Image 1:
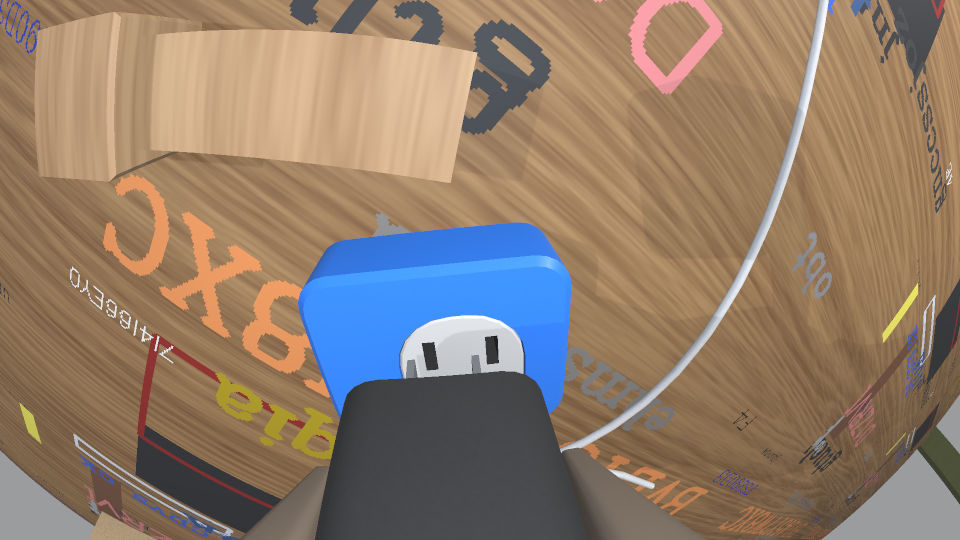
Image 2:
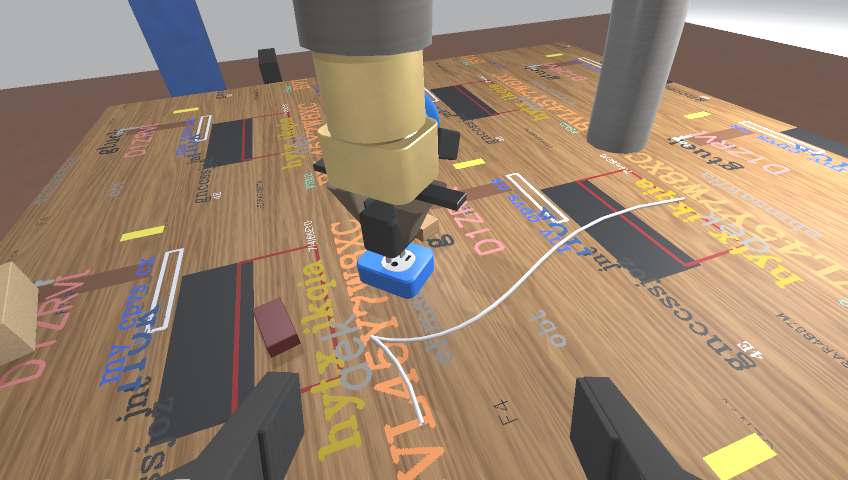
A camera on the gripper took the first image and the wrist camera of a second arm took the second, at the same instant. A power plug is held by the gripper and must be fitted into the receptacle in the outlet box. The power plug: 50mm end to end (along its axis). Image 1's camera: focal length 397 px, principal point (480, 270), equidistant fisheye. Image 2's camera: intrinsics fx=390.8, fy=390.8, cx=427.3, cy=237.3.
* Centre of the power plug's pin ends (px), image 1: (446, 387)
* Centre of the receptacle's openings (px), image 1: (463, 372)
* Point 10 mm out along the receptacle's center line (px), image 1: (466, 406)
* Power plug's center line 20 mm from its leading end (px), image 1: (449, 462)
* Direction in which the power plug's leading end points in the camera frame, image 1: [-0.09, -0.43, 0.90]
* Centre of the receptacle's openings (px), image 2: (398, 259)
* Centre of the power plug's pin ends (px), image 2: (392, 257)
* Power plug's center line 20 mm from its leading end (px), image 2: (390, 238)
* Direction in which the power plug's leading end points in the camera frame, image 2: [0.03, 0.79, 0.61]
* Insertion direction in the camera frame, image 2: [0.04, 0.77, 0.63]
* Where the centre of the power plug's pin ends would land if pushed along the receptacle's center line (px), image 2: (393, 259)
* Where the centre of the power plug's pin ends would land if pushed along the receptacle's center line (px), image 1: (446, 379)

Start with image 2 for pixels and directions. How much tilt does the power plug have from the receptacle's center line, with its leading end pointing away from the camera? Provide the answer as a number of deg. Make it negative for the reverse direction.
-1

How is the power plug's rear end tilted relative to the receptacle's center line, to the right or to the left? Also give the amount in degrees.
Right, 1°

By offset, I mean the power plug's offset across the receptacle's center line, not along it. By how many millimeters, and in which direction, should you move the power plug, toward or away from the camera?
0.9 mm toward the camera

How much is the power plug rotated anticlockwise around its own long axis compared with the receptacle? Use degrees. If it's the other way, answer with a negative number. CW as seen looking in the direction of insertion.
-2

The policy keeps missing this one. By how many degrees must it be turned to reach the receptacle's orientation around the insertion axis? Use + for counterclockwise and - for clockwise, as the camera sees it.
2°
